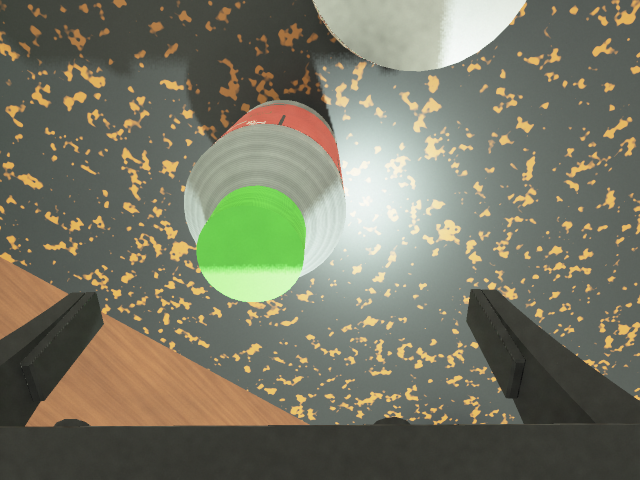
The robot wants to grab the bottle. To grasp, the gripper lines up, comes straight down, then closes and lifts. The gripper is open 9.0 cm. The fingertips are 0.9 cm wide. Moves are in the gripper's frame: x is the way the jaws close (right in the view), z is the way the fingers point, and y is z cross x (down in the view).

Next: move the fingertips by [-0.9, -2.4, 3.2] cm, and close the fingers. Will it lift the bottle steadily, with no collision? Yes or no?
No

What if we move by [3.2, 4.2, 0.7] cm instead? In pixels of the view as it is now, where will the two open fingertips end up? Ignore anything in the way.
[249, 415] and [553, 414]

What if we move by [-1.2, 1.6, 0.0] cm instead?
[69, 361] and [415, 358]

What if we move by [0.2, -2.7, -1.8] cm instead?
[35, 232] and [522, 228]

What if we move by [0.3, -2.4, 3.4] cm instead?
[147, 176] and [454, 173]
